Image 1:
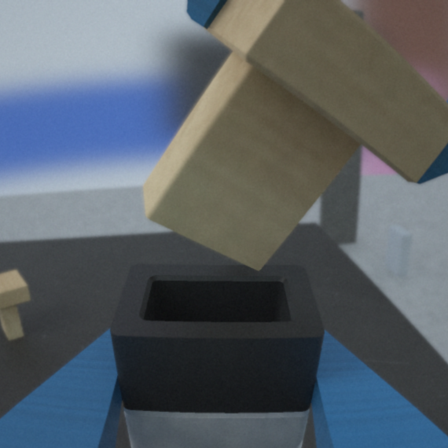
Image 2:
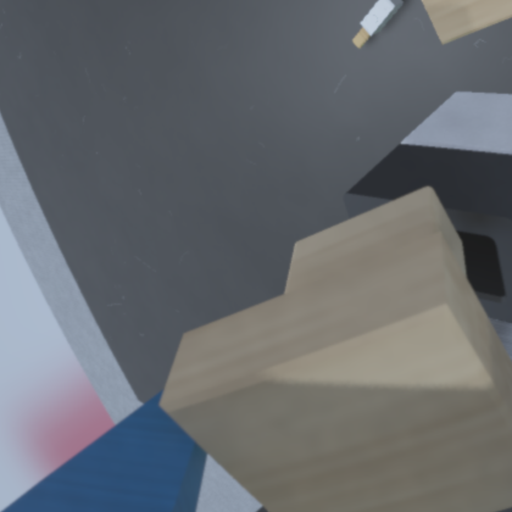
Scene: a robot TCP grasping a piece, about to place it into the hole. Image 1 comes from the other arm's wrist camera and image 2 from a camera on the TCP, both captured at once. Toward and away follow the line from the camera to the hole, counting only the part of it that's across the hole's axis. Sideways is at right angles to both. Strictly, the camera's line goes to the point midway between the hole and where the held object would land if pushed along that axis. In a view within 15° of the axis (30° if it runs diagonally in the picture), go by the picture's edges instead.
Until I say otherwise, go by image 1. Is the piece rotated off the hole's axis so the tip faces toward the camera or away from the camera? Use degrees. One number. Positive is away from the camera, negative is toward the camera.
0.4

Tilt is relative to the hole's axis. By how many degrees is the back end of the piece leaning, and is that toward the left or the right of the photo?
33.8°, toward the right.

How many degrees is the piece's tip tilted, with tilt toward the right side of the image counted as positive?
-33.8°

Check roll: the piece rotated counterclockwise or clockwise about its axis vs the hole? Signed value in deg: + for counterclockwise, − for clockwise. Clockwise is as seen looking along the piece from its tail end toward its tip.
12.9

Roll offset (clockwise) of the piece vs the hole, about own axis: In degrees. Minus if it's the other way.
-12.9

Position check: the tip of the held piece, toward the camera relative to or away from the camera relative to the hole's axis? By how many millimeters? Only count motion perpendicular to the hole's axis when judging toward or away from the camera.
Away, 12 mm

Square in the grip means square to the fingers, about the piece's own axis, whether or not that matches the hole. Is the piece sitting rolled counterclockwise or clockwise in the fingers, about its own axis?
Counterclockwise

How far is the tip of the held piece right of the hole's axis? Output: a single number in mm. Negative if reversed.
-4

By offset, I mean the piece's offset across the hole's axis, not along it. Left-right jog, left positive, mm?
-4 mm
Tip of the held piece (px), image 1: (201, 227)
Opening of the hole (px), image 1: (217, 297)
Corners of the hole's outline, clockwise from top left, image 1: (152, 276), (283, 277), (292, 319), (142, 317)
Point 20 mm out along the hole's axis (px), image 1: (218, 216)
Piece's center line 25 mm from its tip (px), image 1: (263, 143)
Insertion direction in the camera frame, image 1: [0.00, 0.91, 0.42]
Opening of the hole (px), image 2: (435, 258)
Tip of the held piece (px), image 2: (378, 244)
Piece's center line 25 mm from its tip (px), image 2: (374, 325)
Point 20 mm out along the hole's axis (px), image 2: (385, 316)
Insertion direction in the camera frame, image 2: [0.55, -0.55, 0.63]
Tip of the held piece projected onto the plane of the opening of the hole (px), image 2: (408, 213)
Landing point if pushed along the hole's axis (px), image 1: (201, 270)

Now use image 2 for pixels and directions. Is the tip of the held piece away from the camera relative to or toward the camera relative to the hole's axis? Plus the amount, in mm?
Toward, 6 mm

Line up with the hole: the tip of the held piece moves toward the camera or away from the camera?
Away
